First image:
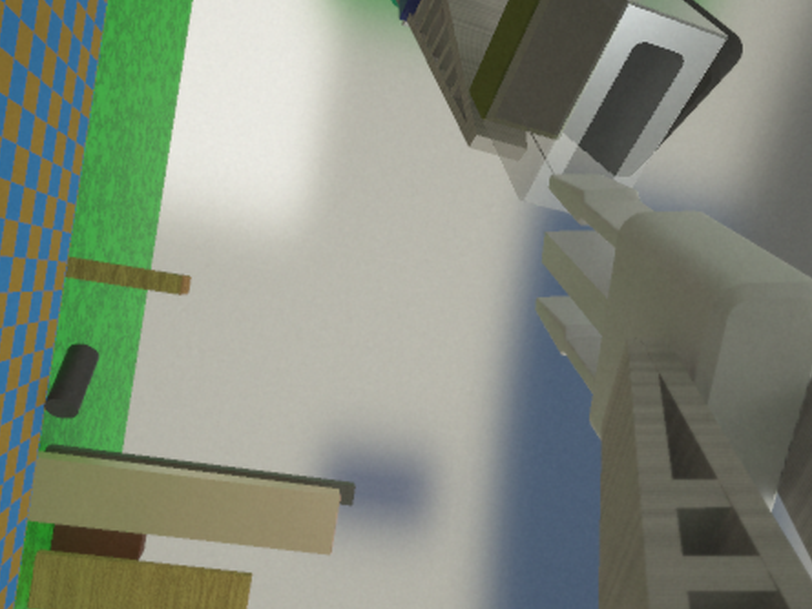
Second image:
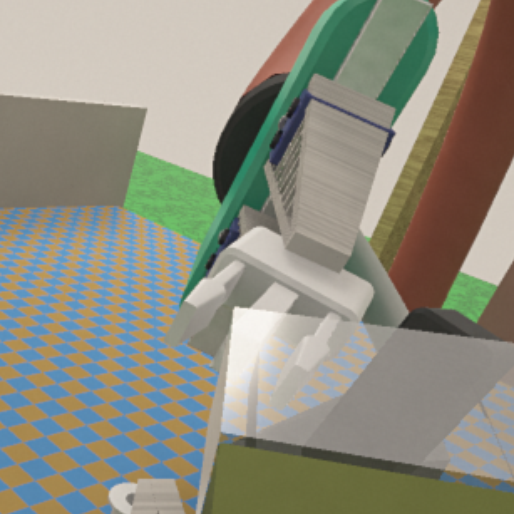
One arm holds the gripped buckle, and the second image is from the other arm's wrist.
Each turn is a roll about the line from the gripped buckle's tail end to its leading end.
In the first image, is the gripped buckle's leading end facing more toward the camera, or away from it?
away
